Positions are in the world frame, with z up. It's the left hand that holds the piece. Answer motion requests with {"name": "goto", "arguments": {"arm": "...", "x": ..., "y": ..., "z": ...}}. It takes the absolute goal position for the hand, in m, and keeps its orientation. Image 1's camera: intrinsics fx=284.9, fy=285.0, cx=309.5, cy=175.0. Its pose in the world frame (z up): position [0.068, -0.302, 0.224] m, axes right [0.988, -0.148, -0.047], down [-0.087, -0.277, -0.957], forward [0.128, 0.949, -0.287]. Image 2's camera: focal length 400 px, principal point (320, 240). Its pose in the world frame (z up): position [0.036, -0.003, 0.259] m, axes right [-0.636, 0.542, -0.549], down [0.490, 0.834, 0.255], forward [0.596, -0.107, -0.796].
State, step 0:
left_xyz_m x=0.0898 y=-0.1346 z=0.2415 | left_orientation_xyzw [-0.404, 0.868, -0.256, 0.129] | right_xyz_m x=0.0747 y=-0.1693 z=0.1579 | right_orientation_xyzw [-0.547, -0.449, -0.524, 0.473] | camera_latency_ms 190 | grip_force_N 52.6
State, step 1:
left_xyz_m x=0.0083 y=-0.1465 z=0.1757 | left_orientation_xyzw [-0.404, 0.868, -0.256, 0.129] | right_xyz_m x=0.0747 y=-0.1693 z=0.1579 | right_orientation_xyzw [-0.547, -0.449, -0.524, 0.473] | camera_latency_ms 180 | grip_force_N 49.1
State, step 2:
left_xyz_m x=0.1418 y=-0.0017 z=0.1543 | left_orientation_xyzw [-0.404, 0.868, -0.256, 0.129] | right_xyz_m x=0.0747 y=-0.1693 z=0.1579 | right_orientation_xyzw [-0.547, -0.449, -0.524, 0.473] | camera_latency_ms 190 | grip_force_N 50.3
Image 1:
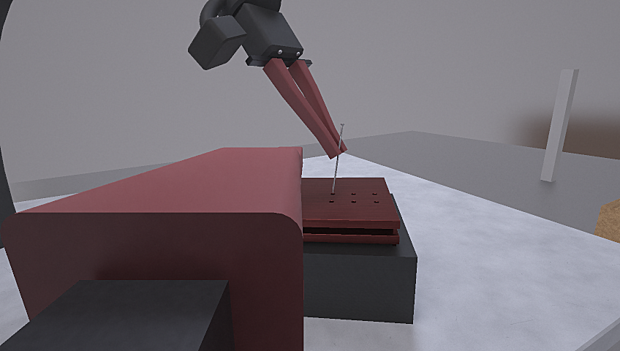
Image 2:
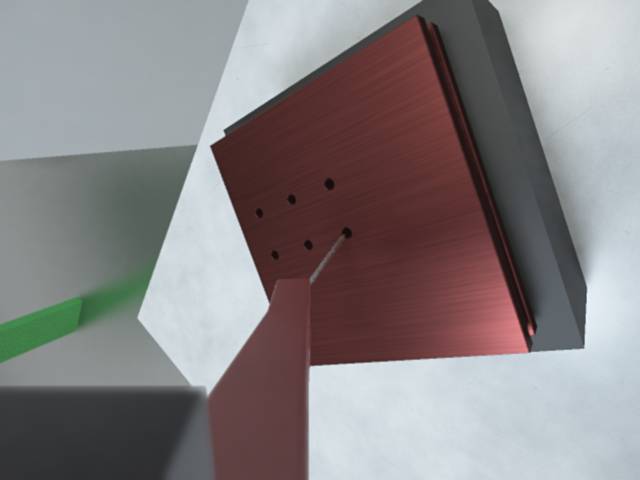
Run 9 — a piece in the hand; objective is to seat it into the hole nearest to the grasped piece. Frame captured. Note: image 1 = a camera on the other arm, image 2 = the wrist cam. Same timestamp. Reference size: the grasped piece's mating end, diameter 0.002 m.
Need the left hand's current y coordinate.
-0.0017 m
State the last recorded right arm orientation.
[-0.547, -0.449, -0.524, 0.473]
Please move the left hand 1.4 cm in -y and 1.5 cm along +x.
{"name": "goto", "arguments": {"arm": "left", "x": 0.1568, "y": -0.0157, "z": 0.1543}}
